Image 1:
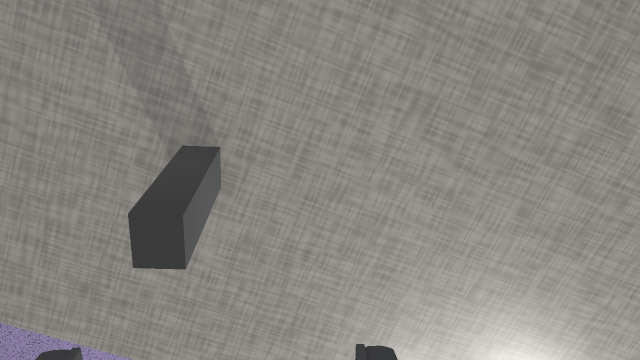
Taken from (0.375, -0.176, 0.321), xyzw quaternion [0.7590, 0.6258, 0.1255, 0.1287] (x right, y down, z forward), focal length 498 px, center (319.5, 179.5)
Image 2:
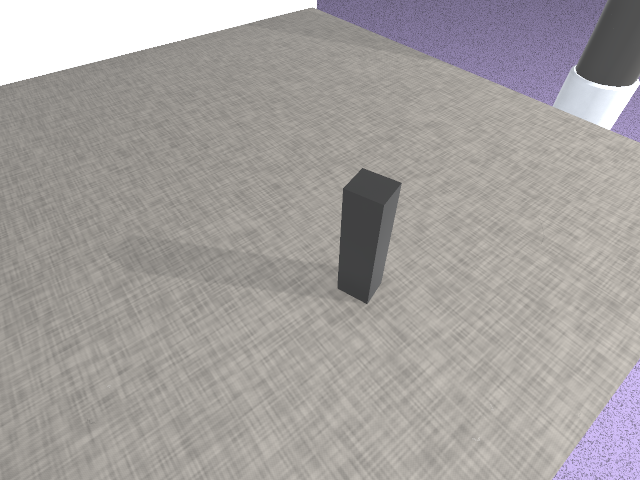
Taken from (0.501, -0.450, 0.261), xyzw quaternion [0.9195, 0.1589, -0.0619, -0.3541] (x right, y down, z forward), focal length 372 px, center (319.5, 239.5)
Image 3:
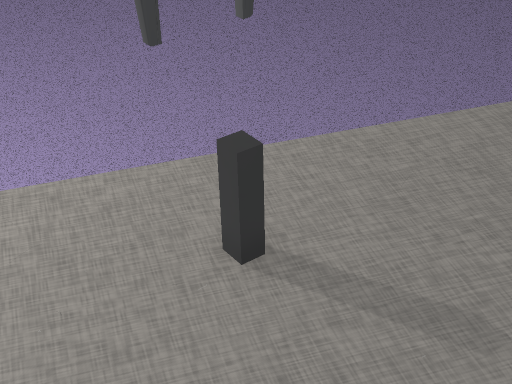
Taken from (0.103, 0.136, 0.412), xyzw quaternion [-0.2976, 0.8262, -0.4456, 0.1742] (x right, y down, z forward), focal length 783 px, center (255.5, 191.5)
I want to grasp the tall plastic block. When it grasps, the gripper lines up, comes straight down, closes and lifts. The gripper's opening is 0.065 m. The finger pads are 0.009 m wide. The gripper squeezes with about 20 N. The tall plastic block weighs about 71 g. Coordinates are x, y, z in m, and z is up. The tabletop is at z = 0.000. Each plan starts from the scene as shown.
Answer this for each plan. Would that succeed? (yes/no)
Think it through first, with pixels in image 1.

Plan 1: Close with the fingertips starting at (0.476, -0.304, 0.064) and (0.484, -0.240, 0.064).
Open fingertips: (116, 226) and (231, 217)
Their height above the table: 0.064 m
Way in: clear.
The fingers overlap it by 0.046 m from their tips.
Width at the pads: 0.027 m
Once gripped, the pads press on it head-on.
Weight: about 71 g
Center of mass: (183, 197), 0.012 m horizontally from the middle of where it's gripped
The pads can hold that.
Answer: yes

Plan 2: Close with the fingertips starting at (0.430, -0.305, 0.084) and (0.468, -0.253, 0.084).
Open fingertips: (70, 161) and (195, 211)
Their height above the table: 0.084 m
Way in: a finger hits the tall plastic block at (181, 241).
Answer: no

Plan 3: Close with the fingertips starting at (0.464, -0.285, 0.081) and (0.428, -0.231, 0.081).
Open fingertips: (132, 212) and (215, 127)
Their height above the table: 0.081 m
Way in: clear.
The fingers overlap it by 0.028 m from their tips.
They only catch its edge, so the first finger pushes it aside.
Answer: no
